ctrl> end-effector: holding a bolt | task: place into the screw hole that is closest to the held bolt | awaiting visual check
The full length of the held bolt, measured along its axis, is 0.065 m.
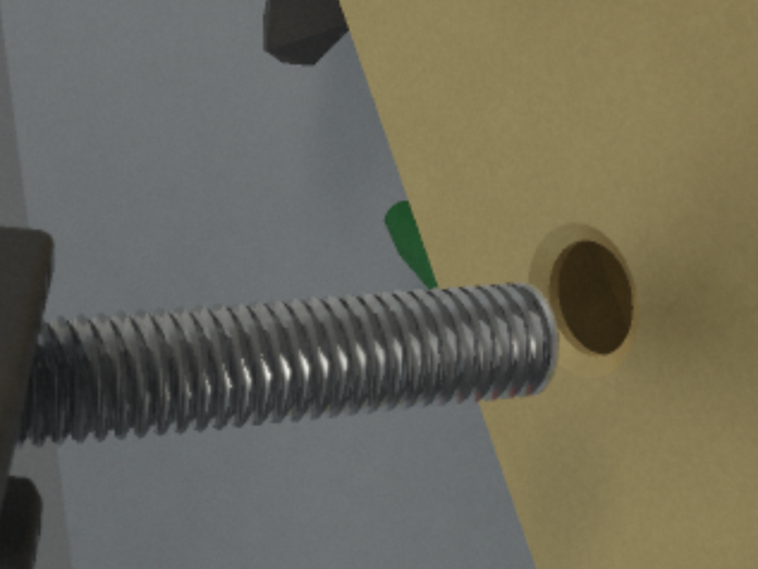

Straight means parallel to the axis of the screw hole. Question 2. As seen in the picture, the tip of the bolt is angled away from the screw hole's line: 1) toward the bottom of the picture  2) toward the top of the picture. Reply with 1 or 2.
1
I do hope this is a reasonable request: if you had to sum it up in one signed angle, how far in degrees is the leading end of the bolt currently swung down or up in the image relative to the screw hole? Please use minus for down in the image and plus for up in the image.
-5°
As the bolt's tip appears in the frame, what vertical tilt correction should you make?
Tip tilted up
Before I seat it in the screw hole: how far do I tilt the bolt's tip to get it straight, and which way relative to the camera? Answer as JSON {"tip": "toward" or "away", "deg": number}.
{"tip": "away", "deg": 7}
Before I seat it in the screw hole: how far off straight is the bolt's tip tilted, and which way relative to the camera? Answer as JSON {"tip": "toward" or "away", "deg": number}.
{"tip": "toward", "deg": 7}
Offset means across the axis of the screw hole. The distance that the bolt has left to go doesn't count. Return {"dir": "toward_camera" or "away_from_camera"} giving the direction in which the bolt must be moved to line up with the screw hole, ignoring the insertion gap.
{"dir": "away_from_camera"}
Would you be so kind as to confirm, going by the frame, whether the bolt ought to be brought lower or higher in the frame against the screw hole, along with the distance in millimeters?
Higher, 3 mm
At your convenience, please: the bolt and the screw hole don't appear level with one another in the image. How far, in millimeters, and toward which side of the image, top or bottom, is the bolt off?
Toward the bottom, 3 mm
